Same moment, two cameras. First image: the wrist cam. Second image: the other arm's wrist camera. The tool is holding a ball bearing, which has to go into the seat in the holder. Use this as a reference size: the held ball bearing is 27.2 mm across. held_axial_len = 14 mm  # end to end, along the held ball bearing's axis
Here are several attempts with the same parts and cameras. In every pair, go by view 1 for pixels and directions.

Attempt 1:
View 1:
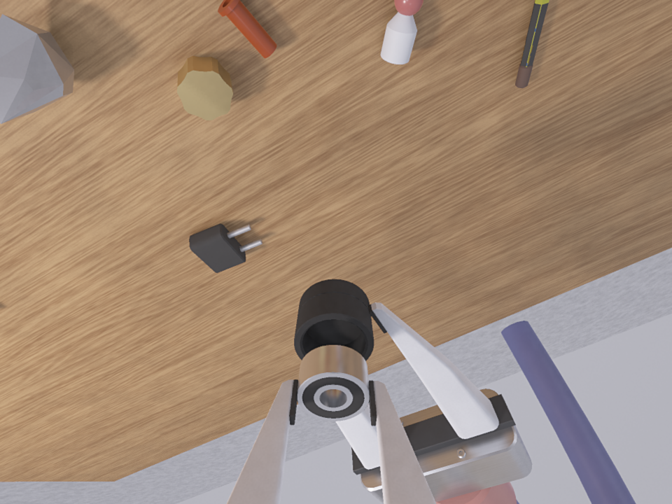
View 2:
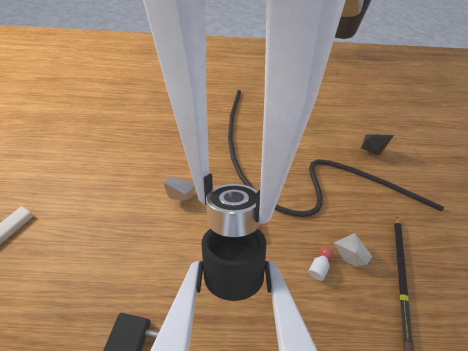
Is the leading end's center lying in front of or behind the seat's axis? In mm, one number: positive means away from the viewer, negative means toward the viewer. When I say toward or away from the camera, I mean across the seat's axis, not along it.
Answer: 0.0

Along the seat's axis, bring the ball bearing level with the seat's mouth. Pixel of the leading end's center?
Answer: (334, 345)

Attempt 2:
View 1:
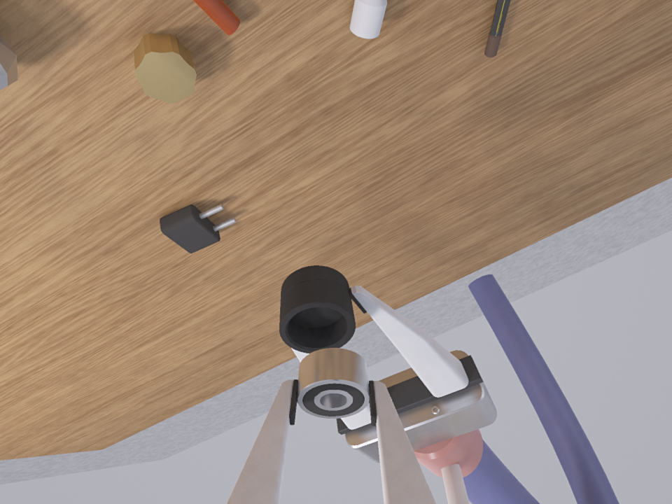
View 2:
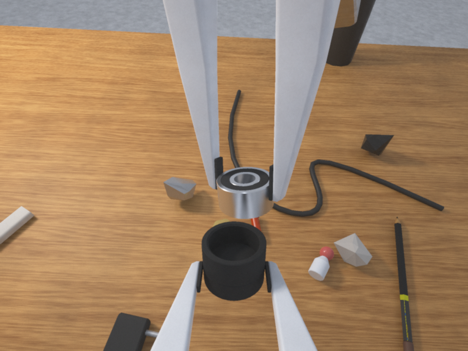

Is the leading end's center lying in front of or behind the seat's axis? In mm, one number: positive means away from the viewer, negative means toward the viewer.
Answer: -3.3

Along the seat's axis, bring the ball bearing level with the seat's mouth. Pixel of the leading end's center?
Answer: (328, 324)

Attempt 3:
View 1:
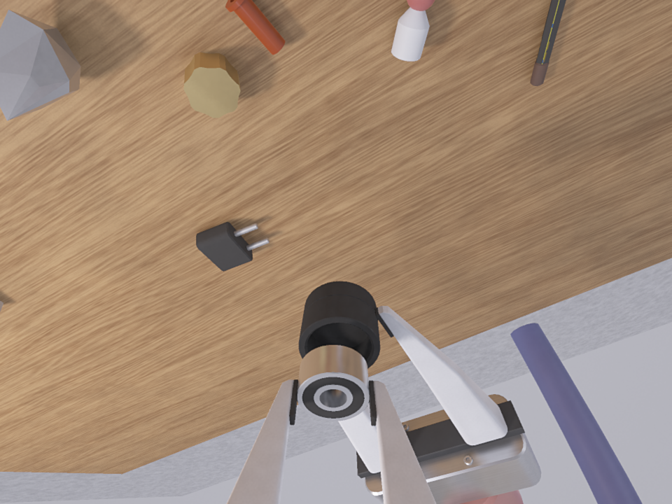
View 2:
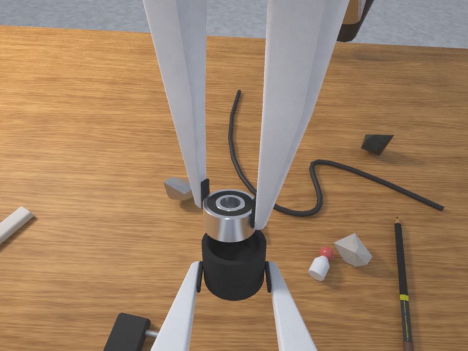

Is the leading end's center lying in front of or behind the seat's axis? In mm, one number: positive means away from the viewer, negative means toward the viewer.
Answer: 1.0

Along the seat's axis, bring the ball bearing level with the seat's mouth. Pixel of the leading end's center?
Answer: (334, 350)

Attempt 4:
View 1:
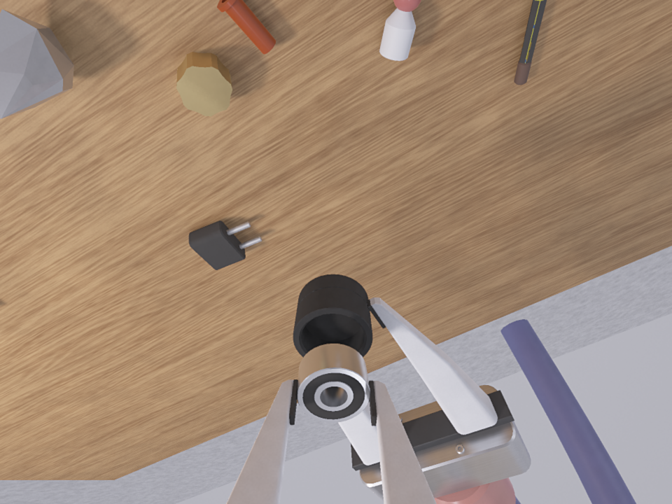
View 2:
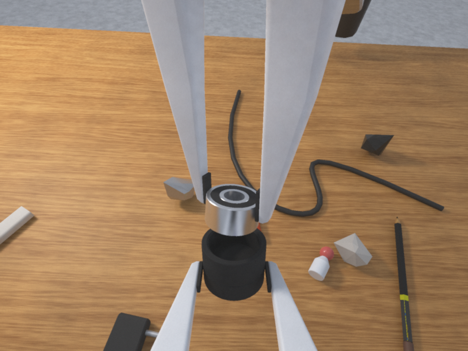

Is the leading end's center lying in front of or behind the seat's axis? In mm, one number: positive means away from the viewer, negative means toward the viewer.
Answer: 2.3

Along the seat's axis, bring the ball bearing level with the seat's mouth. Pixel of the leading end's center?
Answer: (333, 343)
